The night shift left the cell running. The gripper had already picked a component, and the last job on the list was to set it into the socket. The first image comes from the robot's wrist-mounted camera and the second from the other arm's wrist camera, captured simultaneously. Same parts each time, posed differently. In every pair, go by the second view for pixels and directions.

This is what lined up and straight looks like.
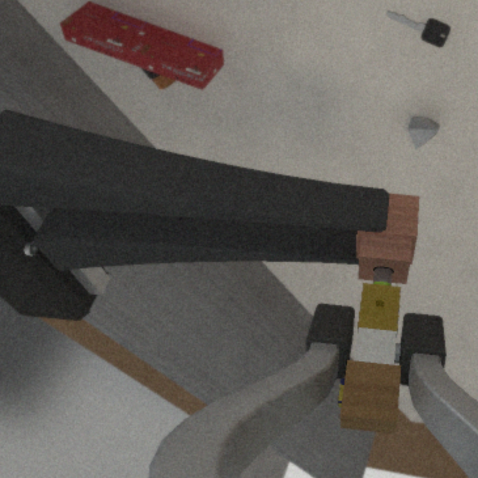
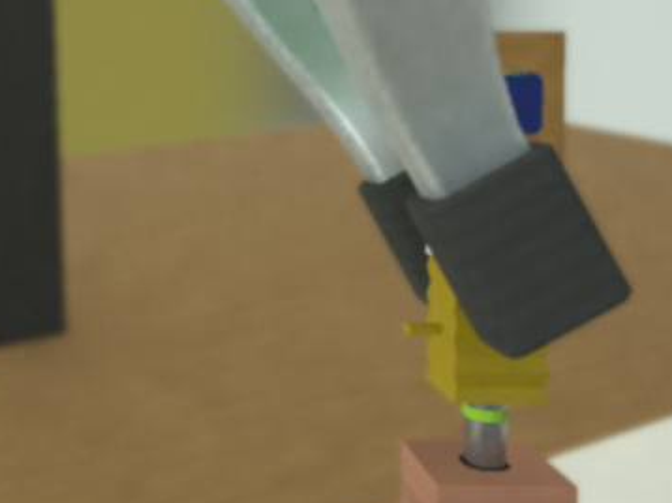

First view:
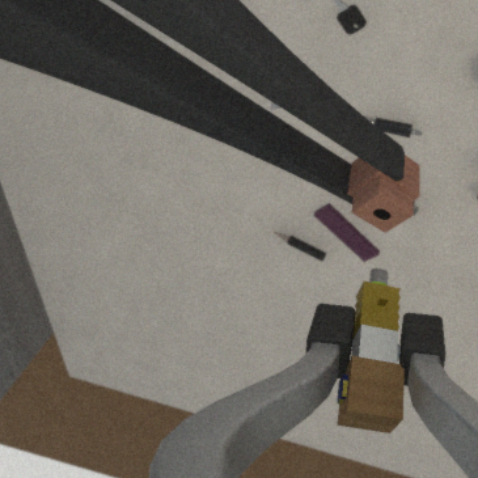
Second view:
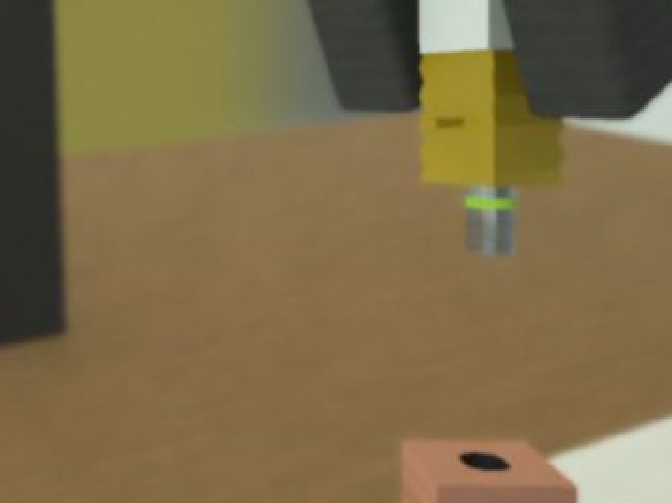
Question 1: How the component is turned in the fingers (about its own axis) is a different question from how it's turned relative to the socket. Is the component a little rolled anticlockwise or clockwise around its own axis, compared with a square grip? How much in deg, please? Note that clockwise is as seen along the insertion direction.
Clockwise, 13.3°
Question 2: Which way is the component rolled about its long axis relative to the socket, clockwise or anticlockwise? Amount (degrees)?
Anticlockwise, 25.8°
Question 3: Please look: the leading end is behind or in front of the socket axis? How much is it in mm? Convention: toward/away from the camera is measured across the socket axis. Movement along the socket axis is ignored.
Behind, 1 mm
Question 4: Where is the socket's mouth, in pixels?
[484, 461]
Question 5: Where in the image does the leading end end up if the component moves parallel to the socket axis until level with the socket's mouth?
[488, 458]
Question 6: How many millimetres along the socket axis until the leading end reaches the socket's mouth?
22 mm

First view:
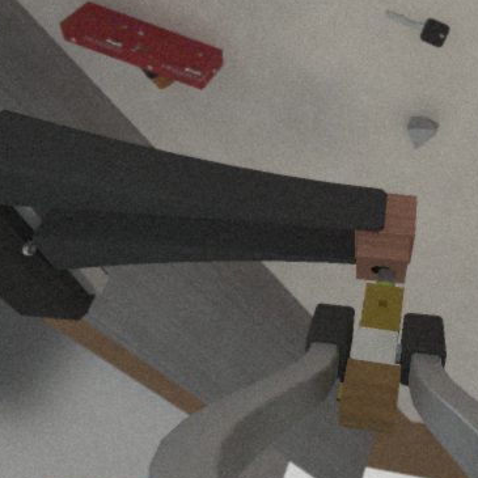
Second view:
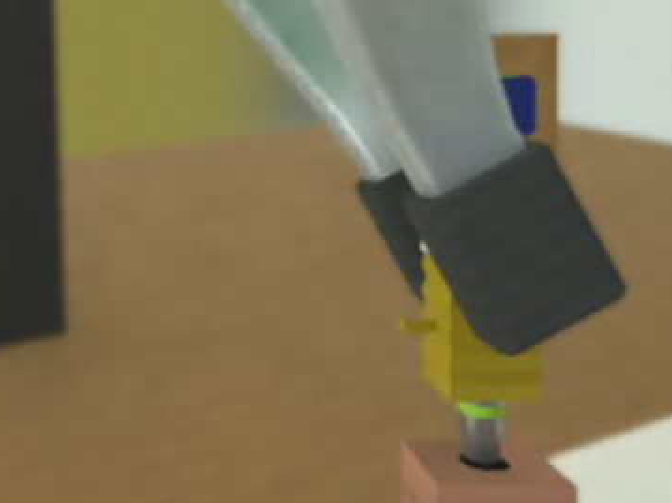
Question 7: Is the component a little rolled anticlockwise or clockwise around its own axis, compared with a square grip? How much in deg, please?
0.0°
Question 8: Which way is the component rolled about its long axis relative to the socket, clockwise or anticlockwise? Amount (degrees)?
0.0°
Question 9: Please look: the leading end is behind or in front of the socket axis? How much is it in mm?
Behind, 2 mm
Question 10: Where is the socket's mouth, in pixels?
[484, 461]
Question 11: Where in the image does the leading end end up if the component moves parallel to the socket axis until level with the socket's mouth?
[479, 456]
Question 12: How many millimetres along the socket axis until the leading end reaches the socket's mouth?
0 mm

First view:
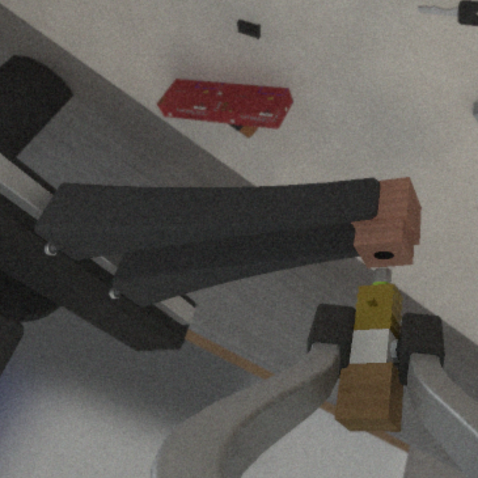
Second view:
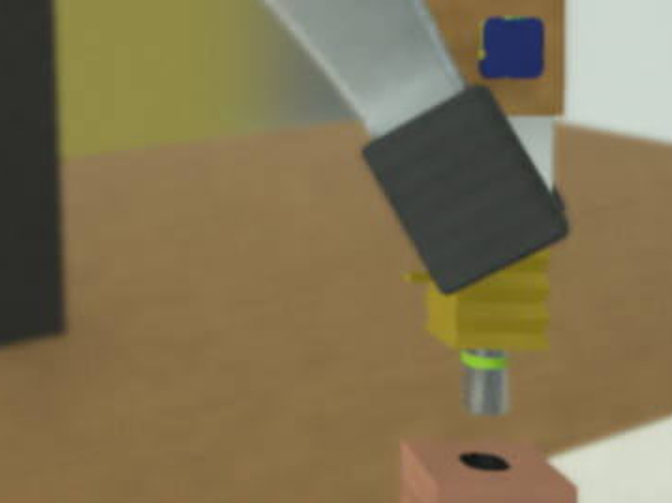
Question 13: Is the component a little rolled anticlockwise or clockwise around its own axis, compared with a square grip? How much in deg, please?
Anticlockwise, 20.5°
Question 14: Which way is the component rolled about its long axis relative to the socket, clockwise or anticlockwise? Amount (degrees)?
Anticlockwise, 1.0°
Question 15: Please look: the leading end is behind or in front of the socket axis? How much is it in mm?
0 mm
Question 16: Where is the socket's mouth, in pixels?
[484, 461]
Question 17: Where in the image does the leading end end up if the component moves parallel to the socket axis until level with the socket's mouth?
[483, 461]
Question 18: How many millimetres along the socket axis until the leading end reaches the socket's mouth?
6 mm
